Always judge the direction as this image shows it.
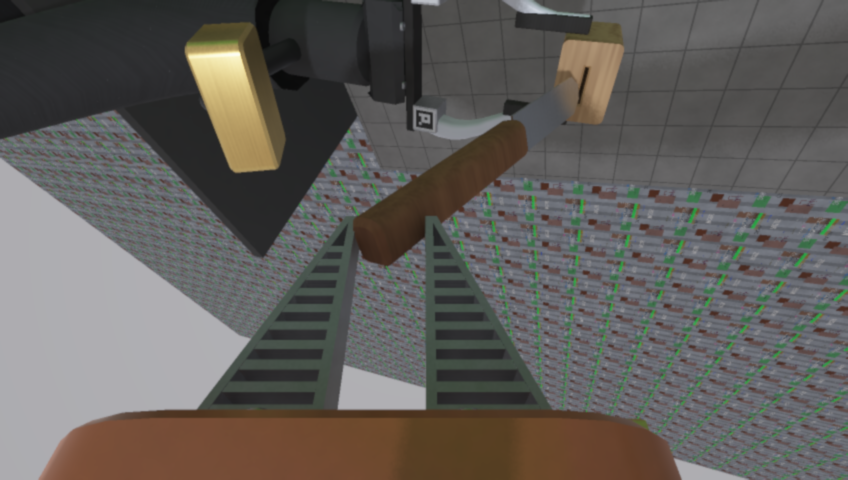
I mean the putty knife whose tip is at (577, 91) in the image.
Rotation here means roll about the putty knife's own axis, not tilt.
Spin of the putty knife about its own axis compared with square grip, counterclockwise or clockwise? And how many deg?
counterclockwise, 18°
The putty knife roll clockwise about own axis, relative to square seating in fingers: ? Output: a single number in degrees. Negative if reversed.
-18
